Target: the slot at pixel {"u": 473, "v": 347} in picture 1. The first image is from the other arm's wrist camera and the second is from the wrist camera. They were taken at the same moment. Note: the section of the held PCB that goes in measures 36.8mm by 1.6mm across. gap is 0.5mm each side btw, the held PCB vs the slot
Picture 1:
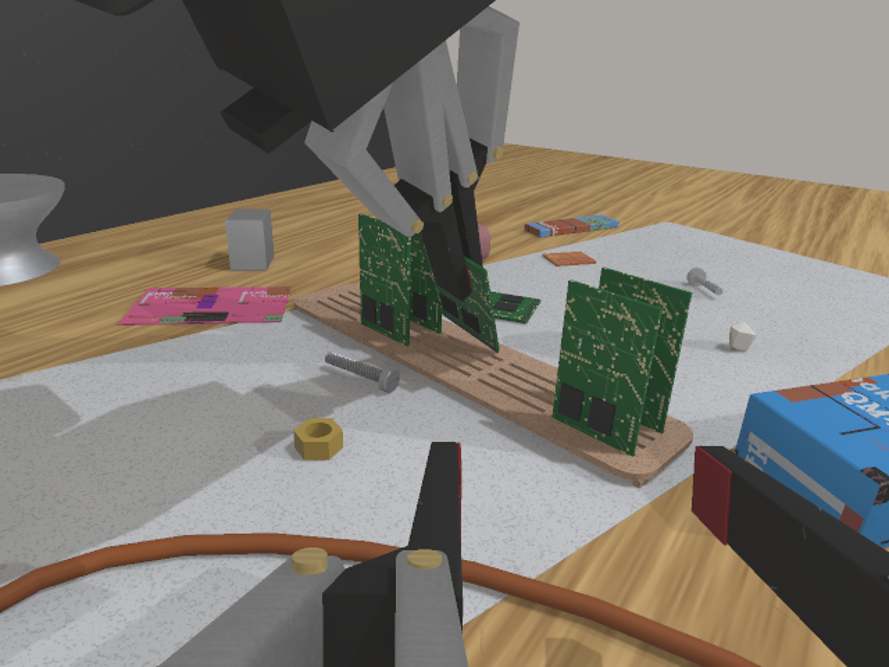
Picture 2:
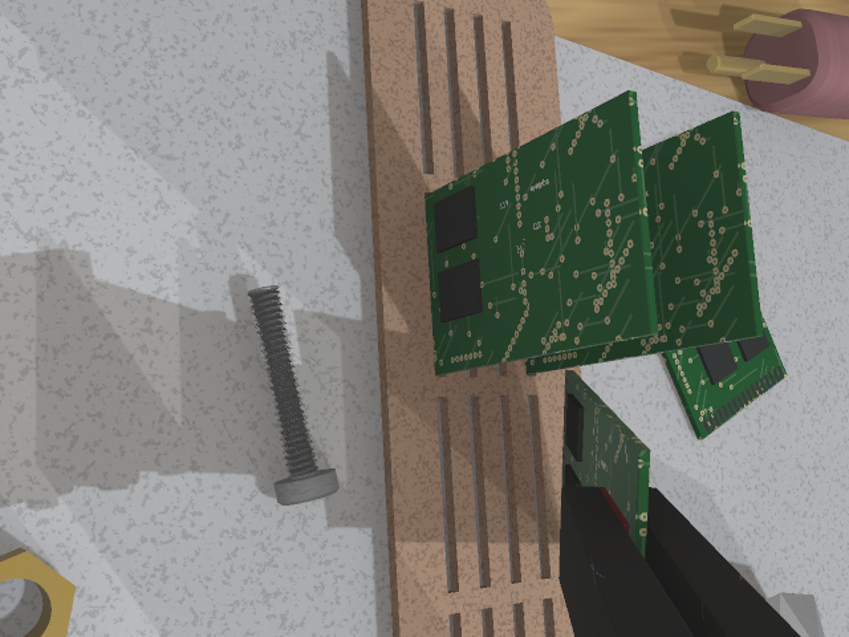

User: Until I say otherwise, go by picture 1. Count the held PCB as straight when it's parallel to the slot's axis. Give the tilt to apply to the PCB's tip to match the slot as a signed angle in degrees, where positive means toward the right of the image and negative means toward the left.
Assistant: -8.3°
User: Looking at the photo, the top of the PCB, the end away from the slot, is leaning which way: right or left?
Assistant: left
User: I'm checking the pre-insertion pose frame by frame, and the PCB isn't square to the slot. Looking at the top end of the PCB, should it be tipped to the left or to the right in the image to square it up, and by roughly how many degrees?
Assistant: To the right, about 8.3°
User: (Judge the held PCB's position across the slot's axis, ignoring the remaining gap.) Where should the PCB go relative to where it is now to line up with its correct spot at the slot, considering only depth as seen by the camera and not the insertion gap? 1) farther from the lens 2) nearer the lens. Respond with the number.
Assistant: 2
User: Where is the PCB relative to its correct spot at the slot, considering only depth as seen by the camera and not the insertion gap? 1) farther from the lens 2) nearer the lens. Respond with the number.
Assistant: 1
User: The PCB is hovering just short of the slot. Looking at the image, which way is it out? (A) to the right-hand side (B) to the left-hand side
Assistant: B
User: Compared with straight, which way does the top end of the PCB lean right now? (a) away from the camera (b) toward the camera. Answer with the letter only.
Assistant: b
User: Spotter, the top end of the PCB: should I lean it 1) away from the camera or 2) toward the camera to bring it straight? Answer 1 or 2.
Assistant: 1
